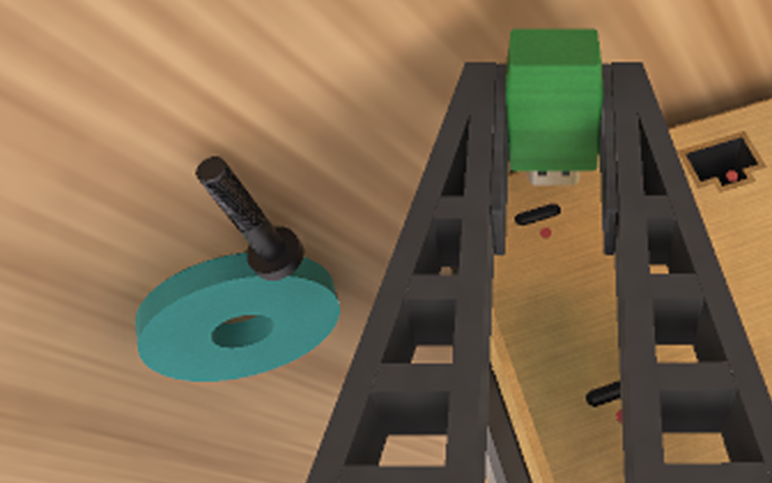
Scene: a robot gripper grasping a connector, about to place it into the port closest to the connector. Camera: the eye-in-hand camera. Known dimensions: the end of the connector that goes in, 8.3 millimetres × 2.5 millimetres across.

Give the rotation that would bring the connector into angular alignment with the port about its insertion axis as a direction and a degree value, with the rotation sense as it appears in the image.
anticlockwise 20 deg
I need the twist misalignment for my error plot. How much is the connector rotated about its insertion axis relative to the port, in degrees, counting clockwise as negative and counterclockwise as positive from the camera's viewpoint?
-20°
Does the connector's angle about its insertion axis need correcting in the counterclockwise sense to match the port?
Yes.
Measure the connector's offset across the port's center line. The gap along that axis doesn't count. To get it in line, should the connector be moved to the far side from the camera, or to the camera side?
To the far side from the camera, 5.1 mm.
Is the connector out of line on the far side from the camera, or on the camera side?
On the camera side, 5.1 mm.
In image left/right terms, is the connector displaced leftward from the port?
No
